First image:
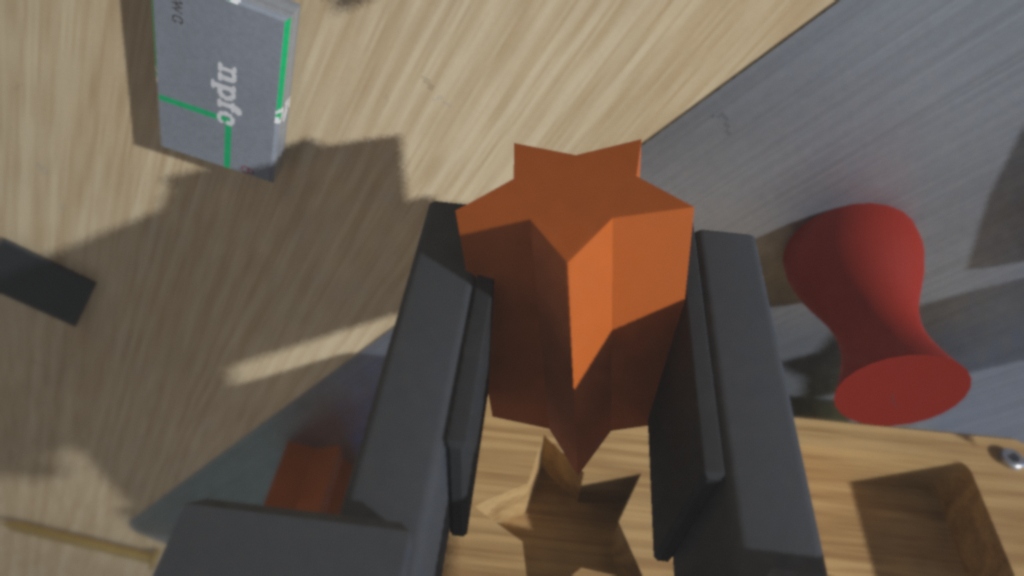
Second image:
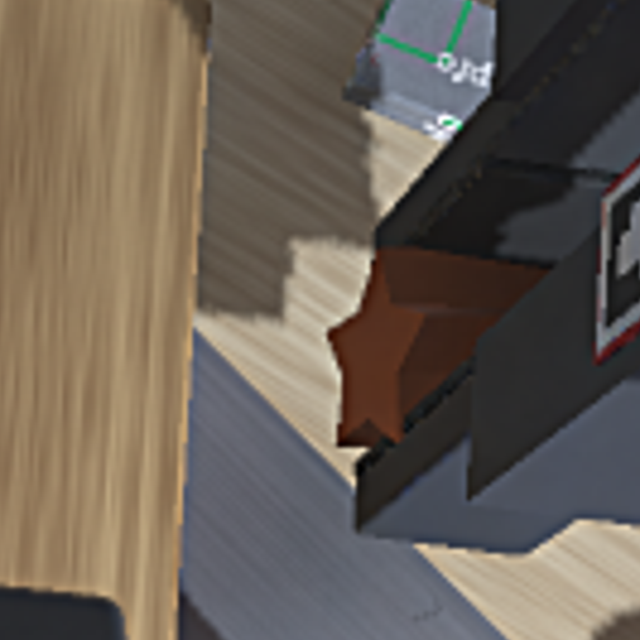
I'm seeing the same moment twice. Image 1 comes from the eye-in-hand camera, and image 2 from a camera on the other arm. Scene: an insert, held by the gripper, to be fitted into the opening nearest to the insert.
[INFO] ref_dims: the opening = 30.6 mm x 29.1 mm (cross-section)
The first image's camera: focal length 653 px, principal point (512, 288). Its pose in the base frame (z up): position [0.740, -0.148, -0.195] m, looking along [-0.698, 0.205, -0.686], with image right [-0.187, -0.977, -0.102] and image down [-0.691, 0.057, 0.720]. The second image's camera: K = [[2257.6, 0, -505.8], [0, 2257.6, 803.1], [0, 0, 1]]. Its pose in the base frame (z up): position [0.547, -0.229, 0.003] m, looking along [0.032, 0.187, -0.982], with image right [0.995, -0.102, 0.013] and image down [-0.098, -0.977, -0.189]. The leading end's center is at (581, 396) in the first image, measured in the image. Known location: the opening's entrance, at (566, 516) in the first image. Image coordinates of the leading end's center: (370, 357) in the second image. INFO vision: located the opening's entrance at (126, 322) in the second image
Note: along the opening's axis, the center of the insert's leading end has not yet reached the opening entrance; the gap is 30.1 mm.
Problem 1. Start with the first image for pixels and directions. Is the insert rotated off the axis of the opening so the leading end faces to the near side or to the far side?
Near side
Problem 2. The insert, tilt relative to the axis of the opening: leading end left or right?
Right
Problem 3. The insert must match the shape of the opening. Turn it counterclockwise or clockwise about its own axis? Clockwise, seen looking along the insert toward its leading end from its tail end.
Clockwise
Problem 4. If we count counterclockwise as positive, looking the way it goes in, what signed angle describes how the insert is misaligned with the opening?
18°
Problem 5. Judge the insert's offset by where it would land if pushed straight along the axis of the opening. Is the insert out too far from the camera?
Yes
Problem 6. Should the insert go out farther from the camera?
No
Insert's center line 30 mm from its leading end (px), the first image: (574, 222)
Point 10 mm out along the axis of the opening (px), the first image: (572, 488)
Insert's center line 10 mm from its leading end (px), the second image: (450, 359)
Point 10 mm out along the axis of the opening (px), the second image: (211, 331)
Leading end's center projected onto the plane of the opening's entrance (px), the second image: (117, 329)
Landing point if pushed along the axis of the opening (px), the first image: (563, 494)
